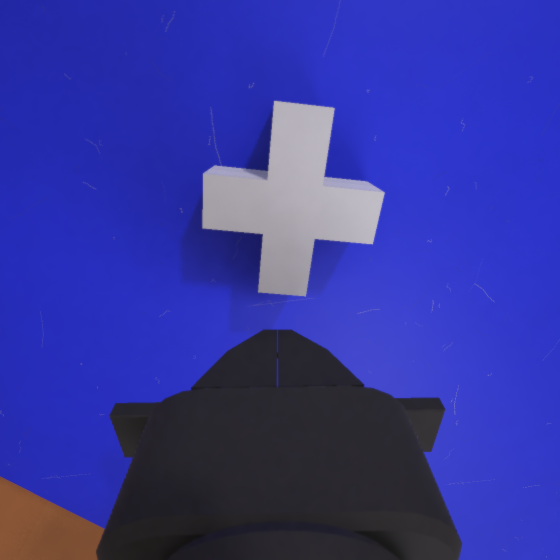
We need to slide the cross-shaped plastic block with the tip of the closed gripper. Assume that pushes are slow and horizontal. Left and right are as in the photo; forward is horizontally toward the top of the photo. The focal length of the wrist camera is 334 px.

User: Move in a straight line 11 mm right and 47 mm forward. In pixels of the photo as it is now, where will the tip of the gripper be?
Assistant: (303, 242)

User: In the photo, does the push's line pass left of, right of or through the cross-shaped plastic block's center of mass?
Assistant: Right of it

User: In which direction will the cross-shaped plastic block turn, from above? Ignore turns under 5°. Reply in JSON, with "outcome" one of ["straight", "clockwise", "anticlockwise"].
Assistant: {"outcome": "anticlockwise"}

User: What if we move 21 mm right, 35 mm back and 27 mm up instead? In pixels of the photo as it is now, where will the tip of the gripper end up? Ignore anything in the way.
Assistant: (324, 430)
